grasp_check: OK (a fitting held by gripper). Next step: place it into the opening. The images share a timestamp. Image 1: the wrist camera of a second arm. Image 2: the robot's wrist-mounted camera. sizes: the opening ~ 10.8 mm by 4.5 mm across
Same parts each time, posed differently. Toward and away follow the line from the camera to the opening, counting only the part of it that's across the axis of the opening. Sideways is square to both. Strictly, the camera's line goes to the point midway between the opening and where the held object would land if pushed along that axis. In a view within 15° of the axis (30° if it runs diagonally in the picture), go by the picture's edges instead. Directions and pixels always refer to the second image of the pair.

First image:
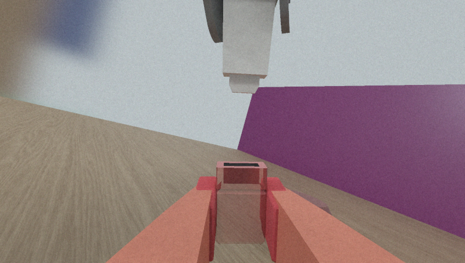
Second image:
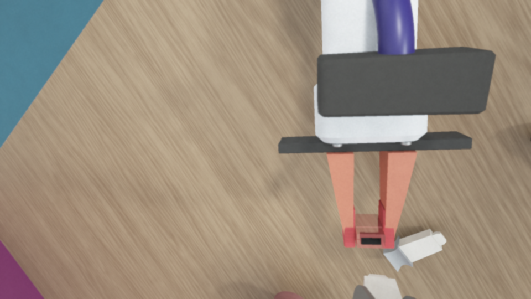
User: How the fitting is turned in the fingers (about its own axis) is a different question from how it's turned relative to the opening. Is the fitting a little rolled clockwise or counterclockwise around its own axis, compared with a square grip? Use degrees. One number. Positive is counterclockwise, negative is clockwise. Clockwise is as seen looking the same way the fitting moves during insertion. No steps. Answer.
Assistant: 14
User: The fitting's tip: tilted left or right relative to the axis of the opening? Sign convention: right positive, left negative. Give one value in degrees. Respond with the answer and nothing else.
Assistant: 2
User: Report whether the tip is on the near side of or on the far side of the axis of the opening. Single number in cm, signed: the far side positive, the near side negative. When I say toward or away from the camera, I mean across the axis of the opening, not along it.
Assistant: 0.47
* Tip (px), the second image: (377, 276)
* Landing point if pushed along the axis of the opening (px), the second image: (369, 249)

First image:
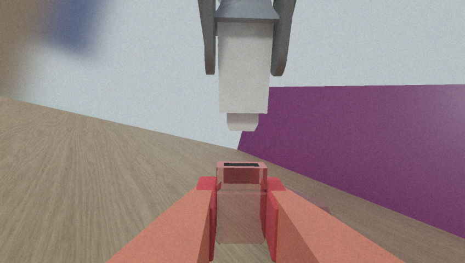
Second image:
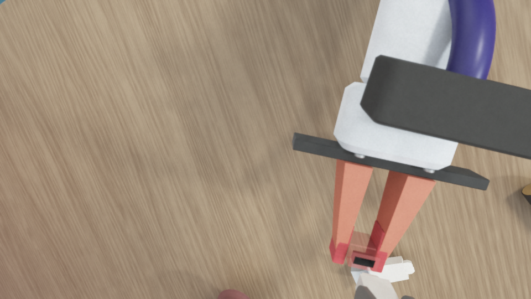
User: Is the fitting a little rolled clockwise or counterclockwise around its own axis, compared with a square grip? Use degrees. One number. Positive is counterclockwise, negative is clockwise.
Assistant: 0
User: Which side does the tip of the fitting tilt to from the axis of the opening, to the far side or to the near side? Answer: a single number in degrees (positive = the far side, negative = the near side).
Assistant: 0
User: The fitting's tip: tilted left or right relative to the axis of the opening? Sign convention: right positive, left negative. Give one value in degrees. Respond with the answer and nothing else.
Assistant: 0
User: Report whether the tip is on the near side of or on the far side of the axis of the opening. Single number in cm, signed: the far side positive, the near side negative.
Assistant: 0.00
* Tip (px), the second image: (369, 276)
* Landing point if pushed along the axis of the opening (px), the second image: (364, 262)

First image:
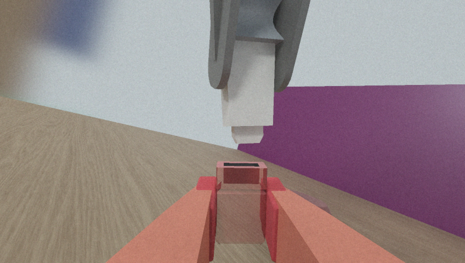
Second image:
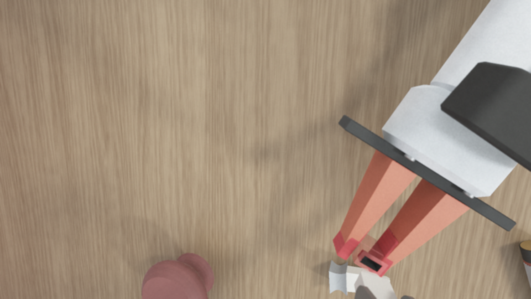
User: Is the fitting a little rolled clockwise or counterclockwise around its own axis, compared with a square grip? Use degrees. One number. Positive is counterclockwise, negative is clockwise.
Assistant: -6
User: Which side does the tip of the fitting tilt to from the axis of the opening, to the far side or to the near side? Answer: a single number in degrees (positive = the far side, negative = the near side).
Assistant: -4
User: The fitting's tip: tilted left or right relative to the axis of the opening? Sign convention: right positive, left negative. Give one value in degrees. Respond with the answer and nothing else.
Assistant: 2
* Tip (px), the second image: (368, 273)
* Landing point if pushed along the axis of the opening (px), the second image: (365, 265)

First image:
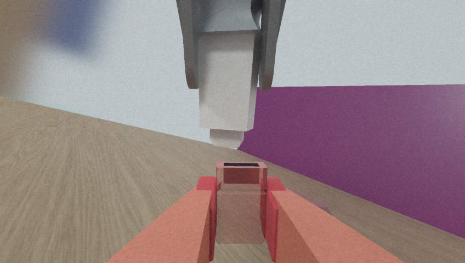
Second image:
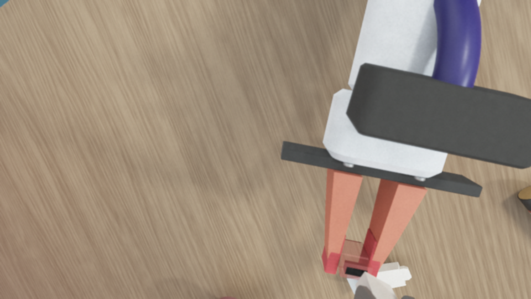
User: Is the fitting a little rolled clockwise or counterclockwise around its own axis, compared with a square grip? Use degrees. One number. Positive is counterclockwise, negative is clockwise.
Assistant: -17
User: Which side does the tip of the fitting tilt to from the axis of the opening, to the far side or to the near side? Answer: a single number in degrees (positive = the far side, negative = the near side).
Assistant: 3
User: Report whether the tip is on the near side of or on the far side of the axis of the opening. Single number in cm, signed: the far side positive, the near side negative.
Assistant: -0.03
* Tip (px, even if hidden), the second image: (369, 277)
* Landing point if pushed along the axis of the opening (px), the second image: (367, 269)
